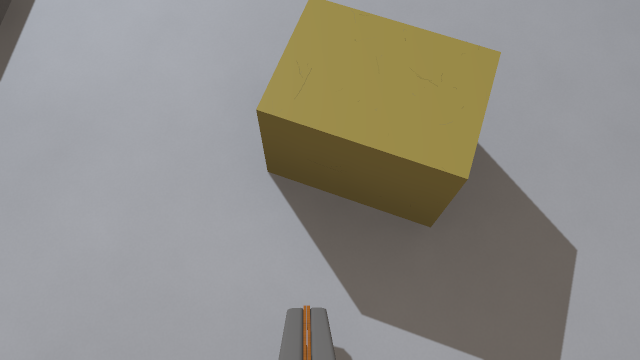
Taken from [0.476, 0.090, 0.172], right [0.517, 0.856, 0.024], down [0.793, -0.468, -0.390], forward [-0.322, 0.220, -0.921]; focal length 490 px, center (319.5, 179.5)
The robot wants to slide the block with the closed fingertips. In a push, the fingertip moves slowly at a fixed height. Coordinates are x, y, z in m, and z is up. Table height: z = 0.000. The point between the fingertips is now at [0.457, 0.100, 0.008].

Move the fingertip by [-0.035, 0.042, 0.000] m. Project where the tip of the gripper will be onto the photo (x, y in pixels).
[357, 172]

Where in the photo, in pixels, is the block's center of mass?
[373, 117]

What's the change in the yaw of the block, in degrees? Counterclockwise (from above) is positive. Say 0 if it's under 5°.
0

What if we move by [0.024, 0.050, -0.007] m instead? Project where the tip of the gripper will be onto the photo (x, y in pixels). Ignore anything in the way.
[468, 304]

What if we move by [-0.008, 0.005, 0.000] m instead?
[307, 289]
